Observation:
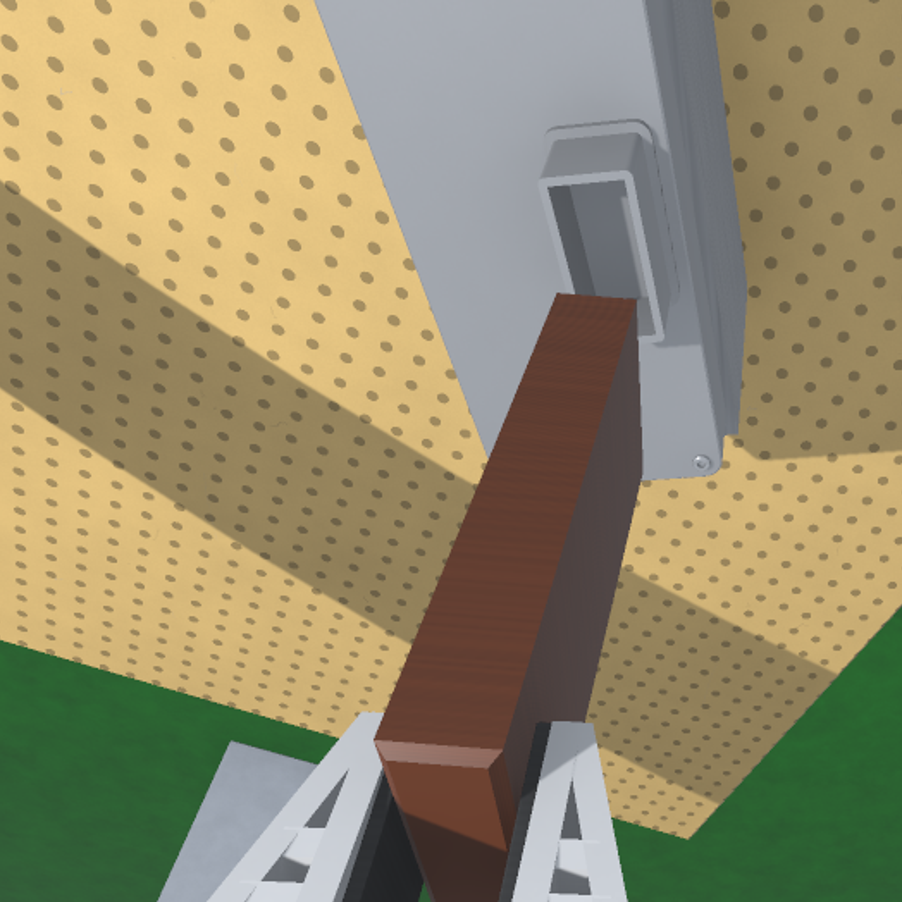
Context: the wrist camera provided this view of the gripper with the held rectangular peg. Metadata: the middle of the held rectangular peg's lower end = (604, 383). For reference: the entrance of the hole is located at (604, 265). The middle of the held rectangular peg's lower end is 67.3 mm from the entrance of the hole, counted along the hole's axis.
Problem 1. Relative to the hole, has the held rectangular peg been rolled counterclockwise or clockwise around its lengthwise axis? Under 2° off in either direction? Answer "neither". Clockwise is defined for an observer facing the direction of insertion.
clockwise
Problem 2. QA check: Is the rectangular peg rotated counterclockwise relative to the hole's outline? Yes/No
No
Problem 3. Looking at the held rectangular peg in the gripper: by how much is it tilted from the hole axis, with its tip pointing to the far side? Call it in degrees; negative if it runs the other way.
+1
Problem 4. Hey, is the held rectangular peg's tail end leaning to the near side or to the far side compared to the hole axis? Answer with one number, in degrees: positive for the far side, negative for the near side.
-1
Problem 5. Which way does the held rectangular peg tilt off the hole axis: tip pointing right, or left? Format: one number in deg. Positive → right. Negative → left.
+3
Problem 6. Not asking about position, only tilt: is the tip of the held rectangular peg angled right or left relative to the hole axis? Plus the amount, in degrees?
right, 3°
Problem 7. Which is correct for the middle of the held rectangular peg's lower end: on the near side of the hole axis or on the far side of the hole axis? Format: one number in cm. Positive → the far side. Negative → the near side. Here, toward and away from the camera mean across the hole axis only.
-1.9
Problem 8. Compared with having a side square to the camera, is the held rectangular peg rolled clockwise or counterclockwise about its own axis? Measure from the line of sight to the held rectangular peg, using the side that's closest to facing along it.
counterclockwise
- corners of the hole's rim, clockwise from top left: (547, 186), (624, 179), (656, 334), (587, 340)
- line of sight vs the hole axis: 29°
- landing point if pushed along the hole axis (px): (647, 187)
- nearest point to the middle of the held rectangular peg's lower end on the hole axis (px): (553, 467)
